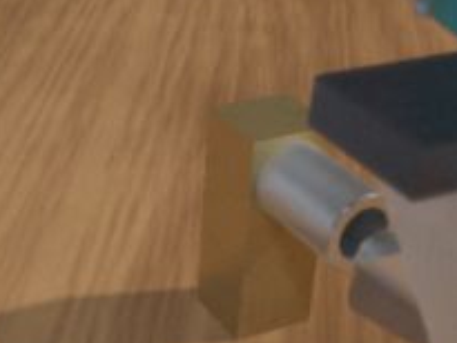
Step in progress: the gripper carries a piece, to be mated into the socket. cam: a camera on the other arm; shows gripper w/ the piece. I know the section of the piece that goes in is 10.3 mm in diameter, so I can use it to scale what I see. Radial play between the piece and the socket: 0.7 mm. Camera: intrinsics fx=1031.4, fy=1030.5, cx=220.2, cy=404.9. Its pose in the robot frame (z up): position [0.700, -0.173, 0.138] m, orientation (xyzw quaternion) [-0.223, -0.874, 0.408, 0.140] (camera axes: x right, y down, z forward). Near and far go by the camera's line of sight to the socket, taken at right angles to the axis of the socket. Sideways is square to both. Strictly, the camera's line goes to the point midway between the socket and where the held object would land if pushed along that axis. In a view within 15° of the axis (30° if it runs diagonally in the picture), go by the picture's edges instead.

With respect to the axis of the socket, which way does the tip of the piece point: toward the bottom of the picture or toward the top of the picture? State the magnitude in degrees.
0.0 deg
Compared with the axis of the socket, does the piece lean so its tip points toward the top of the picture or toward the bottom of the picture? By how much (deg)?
0.0 deg
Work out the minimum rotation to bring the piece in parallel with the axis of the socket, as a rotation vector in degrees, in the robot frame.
[0, 0, 0]
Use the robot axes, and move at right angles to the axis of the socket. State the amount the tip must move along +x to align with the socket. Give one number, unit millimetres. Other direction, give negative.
-17
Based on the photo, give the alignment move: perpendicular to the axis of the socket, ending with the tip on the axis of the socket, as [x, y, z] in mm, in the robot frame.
[-17.0, 0.0, -12.4]
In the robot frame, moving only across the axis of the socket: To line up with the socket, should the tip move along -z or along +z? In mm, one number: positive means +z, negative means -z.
-12
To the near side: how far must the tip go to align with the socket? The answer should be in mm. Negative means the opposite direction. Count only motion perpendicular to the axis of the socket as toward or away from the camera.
-21
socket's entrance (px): (363, 234)
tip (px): (377, 255)
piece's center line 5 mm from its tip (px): (396, 269)
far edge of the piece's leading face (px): (392, 266)
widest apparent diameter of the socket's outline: 61 px
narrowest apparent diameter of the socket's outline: 39 px
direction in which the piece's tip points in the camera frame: [-0.50, -0.57, 0.65]
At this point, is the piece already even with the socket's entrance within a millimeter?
no
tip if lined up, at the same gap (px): (441, 294)
